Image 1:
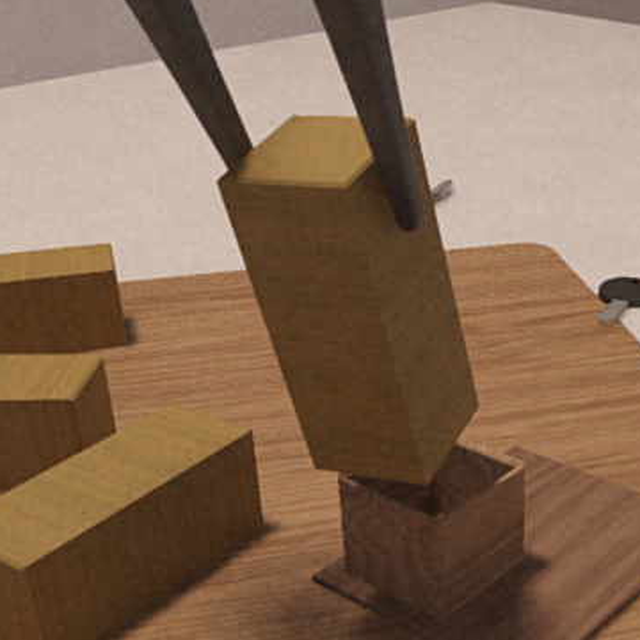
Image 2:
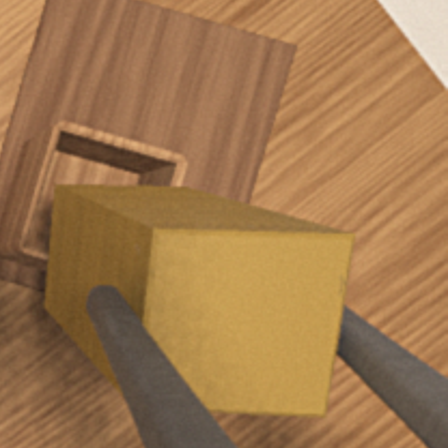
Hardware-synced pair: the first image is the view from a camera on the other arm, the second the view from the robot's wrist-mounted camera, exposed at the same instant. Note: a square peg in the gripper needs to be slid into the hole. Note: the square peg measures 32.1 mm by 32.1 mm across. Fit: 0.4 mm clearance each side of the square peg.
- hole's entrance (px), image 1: [431, 470]
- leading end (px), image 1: [399, 439]
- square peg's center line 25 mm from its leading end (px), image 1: [377, 360]
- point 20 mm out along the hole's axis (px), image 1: [429, 404]
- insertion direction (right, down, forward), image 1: [-0.01, 0.87, 0.48]
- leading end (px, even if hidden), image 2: [113, 247]
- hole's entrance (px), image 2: [102, 204]
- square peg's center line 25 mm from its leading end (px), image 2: [142, 265]
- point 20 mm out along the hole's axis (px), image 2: [131, 196]
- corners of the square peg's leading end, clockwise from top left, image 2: [57, 186], [182, 189], [168, 307], [47, 303]
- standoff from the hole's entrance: 15 mm
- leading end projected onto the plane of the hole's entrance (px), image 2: [92, 250]
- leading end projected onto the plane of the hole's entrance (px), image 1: [401, 490]
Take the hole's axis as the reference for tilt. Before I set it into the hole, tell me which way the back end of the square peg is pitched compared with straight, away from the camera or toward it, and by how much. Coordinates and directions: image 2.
Toward the camera by 7°
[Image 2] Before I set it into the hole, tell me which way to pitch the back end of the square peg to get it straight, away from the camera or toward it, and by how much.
Away from the camera by 7°
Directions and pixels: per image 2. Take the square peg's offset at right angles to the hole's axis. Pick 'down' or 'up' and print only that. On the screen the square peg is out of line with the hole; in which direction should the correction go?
up
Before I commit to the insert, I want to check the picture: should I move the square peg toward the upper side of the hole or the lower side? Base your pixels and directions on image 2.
Move it toward the upper side in the picture.
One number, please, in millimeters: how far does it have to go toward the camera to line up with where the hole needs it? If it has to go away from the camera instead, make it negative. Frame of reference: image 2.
-5 mm
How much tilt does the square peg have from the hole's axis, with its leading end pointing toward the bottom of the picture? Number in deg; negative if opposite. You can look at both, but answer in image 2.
-11
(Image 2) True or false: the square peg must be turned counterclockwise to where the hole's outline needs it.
False
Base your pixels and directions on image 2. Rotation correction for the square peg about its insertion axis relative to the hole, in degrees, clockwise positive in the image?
+15
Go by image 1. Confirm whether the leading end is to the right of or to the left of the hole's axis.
left
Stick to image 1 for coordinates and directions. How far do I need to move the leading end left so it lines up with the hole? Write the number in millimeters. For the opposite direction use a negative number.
-8
